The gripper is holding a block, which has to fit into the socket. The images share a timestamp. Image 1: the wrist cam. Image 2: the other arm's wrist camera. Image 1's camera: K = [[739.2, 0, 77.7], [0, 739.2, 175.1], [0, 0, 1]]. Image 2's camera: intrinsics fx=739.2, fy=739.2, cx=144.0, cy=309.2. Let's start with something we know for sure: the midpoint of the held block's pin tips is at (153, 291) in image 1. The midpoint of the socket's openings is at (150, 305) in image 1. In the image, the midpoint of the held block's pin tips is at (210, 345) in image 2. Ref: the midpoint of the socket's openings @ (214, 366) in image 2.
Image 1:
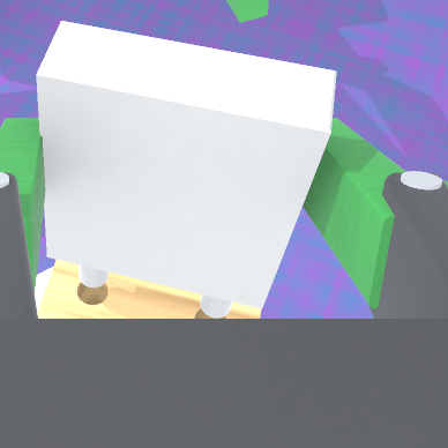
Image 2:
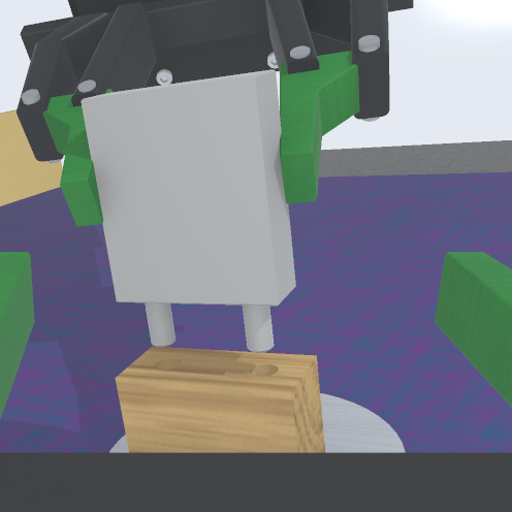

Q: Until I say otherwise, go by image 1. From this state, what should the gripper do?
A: It's lined up and straight, so slide it straight in.
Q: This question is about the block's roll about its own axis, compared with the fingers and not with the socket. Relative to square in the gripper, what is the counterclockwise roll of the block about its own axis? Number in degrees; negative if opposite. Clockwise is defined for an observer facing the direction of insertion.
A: -15.9
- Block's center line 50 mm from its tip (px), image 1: (179, 119)
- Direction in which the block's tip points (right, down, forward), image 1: [0.00, 0.63, 0.77]
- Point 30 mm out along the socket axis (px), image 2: (197, 246)
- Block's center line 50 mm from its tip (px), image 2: (181, 131)
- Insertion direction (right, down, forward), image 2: [0.16, 0.93, 0.32]
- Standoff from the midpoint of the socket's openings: 5.6 mm
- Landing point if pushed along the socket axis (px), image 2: (213, 367)
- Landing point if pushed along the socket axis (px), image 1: (151, 304)
